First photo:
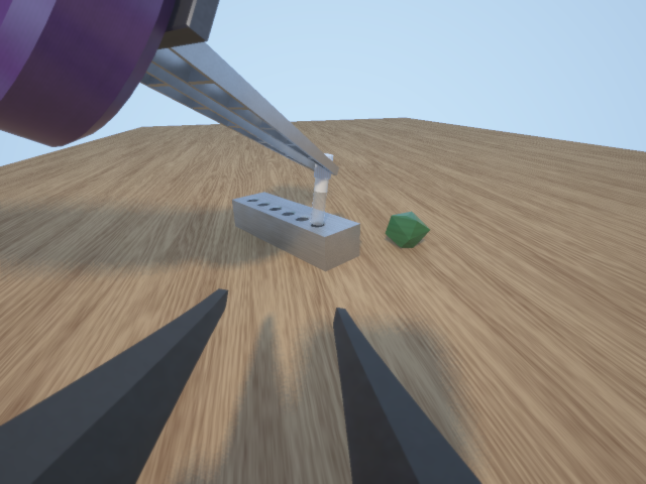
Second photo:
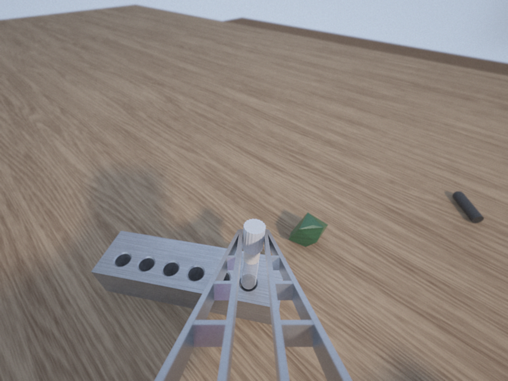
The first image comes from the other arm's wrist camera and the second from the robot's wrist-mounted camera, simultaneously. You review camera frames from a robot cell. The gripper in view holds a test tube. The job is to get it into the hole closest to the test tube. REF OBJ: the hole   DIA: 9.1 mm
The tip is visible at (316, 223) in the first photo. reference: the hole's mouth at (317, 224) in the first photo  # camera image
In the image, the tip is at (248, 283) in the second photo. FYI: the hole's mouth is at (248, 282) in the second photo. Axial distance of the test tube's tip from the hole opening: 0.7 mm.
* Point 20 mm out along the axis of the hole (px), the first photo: (316, 193)
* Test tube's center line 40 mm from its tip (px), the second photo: (254, 231)
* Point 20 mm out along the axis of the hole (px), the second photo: (247, 263)
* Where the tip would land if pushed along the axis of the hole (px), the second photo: (248, 283)
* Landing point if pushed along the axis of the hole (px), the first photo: (316, 224)

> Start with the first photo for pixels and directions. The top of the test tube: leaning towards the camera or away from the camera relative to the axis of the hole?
Away

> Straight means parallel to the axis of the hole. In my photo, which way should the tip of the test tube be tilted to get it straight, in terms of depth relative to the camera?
Away from the camera

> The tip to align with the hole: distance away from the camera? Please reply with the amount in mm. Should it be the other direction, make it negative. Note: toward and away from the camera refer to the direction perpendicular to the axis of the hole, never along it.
+0.6

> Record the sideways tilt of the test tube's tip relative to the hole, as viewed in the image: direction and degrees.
Left, 8°

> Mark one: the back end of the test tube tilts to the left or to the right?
right

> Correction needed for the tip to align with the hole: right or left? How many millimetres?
Right, 0.4 mm

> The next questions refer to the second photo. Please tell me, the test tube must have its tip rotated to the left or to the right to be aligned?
To the right.
